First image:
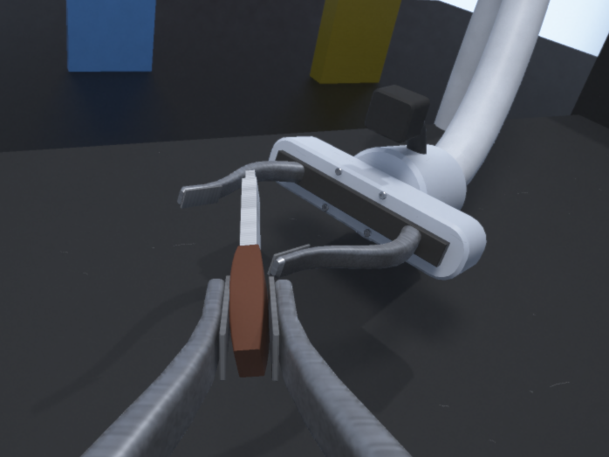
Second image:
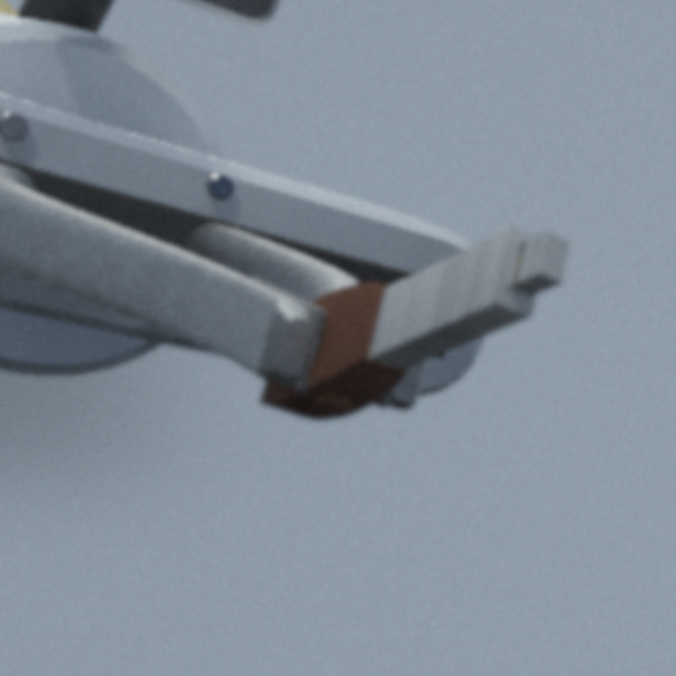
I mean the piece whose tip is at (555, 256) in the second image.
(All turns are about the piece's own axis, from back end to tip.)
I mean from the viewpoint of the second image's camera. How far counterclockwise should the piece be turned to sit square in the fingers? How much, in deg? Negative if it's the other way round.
8
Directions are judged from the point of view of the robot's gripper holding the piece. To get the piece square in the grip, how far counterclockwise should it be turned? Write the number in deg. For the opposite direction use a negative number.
-8
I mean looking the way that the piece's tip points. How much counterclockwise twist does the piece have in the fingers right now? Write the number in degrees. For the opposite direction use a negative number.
8
